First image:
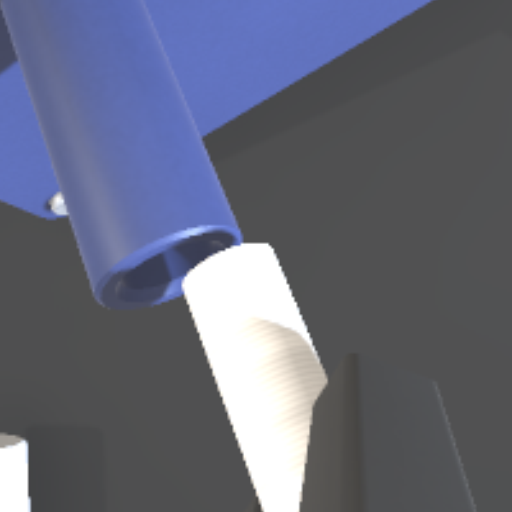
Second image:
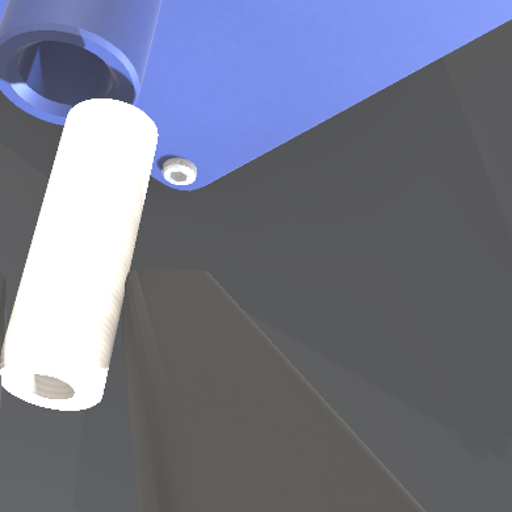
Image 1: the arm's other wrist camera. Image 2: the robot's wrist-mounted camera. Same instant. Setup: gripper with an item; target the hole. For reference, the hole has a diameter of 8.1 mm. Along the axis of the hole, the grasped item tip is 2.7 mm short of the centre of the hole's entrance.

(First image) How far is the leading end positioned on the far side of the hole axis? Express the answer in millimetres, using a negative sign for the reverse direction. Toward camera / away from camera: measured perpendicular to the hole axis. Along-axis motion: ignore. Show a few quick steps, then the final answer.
The first image: leading end at (228, 268), hole at (171, 271)
The second image: leading end at (111, 129), hole at (62, 81)
Let g be the gap along the axis, d the offset away from the first image's camera, and s the offset to the right in the first image
s ≈ 4.3 mm
In the first image it looks 1.5 mm out along the axis: 0.93 g + 0.36 d - 0.01 s = 1.5
In the second image it looks 5.0 mm across the axis (right is positive): -0.68 d + 0.74 s = 5.0
Solving: g = 2.7 mm, d = -2.7 mm
=> -2.7
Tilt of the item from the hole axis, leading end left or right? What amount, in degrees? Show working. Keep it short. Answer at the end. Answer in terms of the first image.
Leading end at (228, 268)
10 mm back along its center line: (274, 387)
If it were straight, that would be at (275, 387)
The difference has a component of 1.3 px left
At about 13.56 px/mm, that's 1.3 / 13.56 = 0.1 mm
Its back end leans asin(0.1 / 10) = 1° that way, so its leading end points right
=> 1 degree right
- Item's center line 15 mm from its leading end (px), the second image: (73, 284)
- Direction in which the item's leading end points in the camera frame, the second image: [0.22, -0.80, 0.56]
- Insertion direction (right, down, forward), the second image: [0.22, -0.81, 0.54]
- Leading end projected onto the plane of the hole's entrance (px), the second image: (118, 104)
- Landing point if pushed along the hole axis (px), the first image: (216, 239)
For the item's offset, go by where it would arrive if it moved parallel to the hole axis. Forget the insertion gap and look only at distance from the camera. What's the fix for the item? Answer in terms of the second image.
Move it toward the camera.
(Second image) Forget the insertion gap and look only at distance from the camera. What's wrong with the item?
Too far from the camera.
